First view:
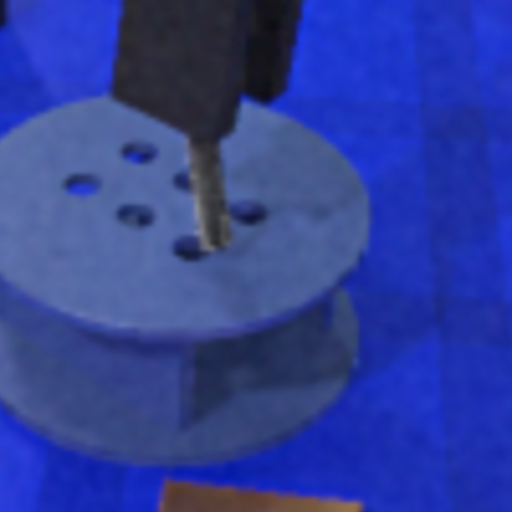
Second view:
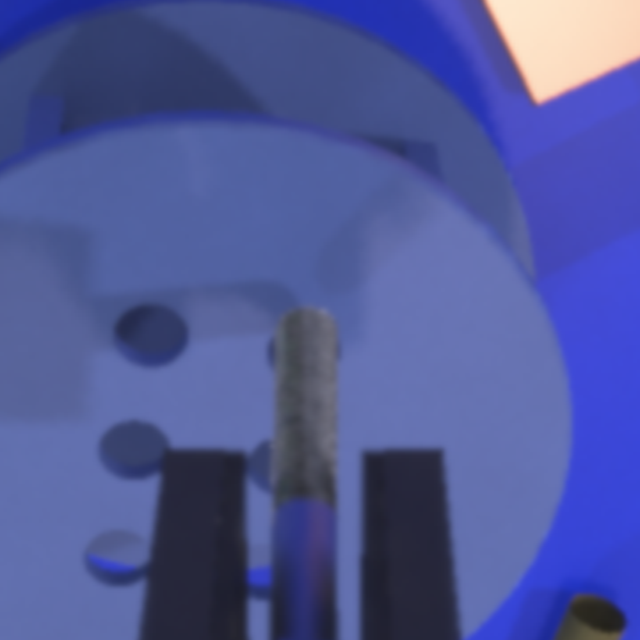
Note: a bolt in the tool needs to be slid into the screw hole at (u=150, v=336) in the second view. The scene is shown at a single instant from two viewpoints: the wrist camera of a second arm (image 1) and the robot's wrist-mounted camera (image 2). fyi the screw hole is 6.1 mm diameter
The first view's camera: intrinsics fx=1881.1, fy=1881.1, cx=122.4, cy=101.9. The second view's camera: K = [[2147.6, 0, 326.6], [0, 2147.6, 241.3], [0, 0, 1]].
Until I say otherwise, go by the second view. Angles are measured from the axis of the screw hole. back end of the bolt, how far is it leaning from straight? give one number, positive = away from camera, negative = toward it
+13°
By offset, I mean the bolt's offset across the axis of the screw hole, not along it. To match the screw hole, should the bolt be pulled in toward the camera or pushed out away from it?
Pushed out
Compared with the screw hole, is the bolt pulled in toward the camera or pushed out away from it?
Pulled in
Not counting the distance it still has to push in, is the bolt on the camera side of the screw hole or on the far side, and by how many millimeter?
On the camera side, 2.2 mm.
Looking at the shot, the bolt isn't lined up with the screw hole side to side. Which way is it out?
Right
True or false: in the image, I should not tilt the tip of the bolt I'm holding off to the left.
False
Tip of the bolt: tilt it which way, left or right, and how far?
3° to the left
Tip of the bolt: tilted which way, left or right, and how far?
3° to the right
